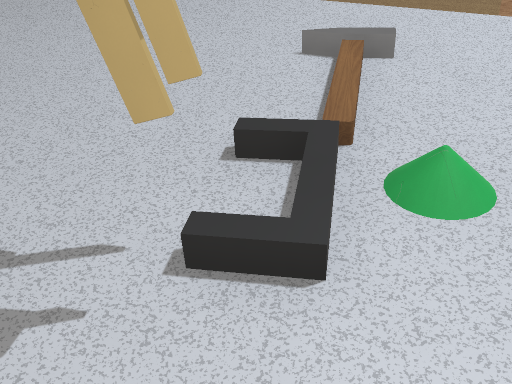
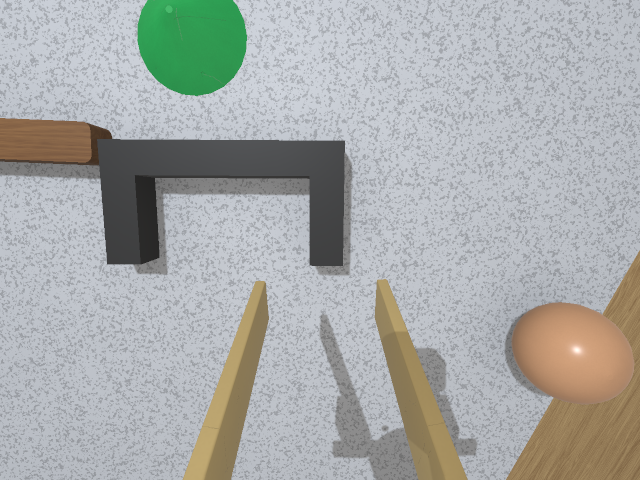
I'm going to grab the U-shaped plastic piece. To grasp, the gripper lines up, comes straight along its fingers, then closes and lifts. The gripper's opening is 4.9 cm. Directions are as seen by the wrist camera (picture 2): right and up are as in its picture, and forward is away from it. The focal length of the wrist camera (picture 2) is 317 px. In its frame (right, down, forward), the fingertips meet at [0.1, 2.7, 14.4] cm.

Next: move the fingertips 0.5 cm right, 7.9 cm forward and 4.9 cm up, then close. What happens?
It's held firmly, and lifts cleanly.

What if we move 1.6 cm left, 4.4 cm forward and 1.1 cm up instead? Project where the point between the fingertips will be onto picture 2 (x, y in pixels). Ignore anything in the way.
[294, 267]

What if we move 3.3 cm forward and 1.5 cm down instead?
[321, 314]

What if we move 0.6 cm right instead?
[335, 299]

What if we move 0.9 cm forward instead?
[321, 296]
